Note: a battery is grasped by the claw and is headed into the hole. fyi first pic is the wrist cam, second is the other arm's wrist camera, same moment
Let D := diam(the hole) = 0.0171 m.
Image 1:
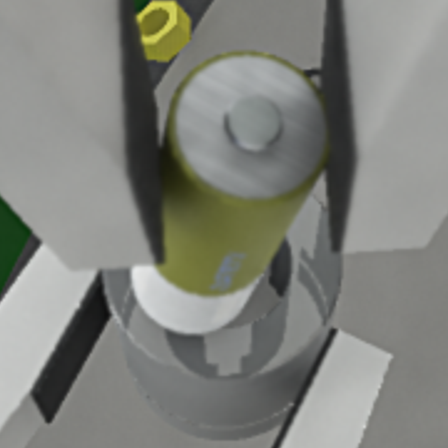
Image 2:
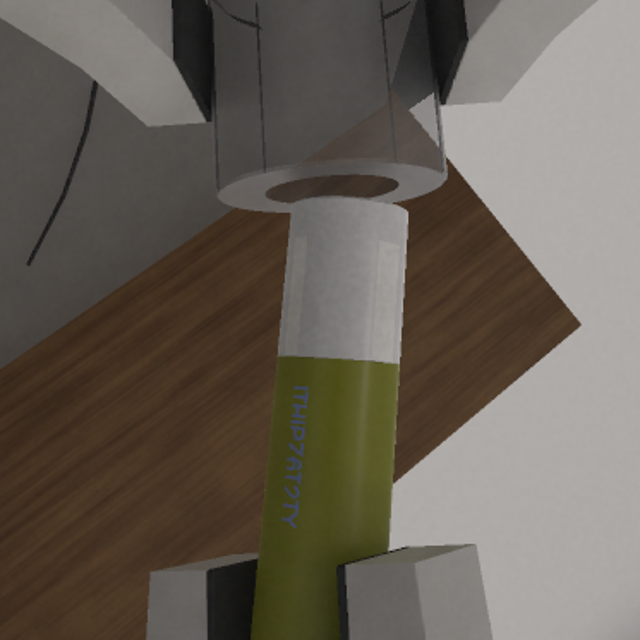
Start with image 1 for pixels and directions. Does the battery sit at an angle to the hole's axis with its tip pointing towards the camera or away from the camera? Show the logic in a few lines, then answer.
Tip at [191, 276]
50 mm back along its center line: [252, 126]
If it were straight, that would be at [172, 87]
The difference has a component of 40.3 px towards the camera
At about 10.66 px/mm, that's 40.3 / 10.66 = 3.8 mm
Its rear end leans asin(3.8 / 50) = 4° that way, so its tip points away from the camera
So: away
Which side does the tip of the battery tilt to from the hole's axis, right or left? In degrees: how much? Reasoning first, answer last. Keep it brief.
Tip at [191, 276]
50 mm back along its center line: [252, 126]
If it were straight, that would be at [172, 87]
The difference has a component of 76.7 px right
At about 11.81 px/mm, that's 76.7 / 11.81 = 6.5 mm
Its rear end leans asin(6.5 / 50) = 7° that way, so its tip points left
So: 7 degrees left
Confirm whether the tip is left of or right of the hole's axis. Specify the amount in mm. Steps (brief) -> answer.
Tip at [191, 276], hole at [223, 262]
Gap along the axis ≈ 3.1 mm
Pushed straight in, it lands at [192, 284]
Its miss has a component of 31.9 px left
Scale that way ≈ 8.17 px/mm
Offset = 31.9 / 8.17 = 3.9 mm
So: 3.9 mm left
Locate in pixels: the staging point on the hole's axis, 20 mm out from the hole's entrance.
[221, 202]
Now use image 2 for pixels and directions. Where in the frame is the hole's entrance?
[332, 190]
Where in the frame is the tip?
[350, 206]
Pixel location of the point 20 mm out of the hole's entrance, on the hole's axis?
[343, 351]
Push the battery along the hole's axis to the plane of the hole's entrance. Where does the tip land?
[348, 181]
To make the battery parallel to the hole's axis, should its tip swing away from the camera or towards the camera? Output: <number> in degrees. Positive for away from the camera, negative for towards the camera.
0
